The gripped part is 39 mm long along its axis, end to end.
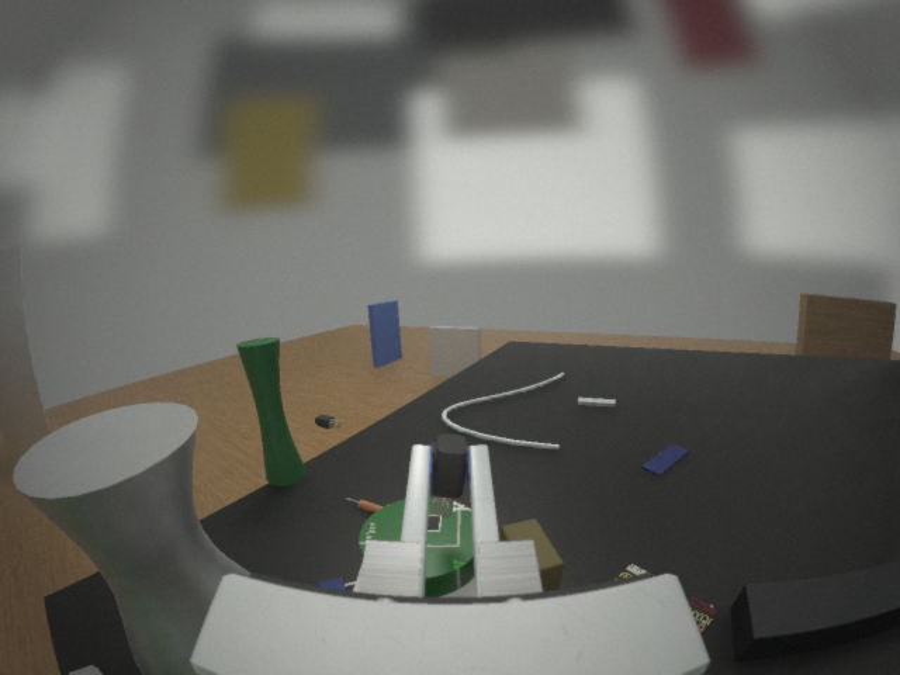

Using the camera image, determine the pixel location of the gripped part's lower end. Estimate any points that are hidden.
[444, 509]

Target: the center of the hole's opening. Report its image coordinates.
[433, 523]

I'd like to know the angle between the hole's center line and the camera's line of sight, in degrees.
49°

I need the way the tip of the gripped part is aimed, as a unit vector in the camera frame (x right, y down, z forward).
[-0.10, 0.96, 0.26]

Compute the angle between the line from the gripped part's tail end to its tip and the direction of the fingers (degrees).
100°

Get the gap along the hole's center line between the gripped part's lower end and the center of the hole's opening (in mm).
20.4 mm

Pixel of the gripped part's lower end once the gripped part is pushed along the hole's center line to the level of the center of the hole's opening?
[446, 538]

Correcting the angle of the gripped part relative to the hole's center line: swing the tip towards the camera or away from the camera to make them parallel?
Towards

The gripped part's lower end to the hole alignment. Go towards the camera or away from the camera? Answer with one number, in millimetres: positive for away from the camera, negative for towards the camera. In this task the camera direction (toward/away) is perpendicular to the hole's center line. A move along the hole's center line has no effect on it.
13.8

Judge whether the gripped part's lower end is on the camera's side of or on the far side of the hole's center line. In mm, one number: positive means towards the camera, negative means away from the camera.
13.8

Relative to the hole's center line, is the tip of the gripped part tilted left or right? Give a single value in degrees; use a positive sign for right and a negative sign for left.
-8
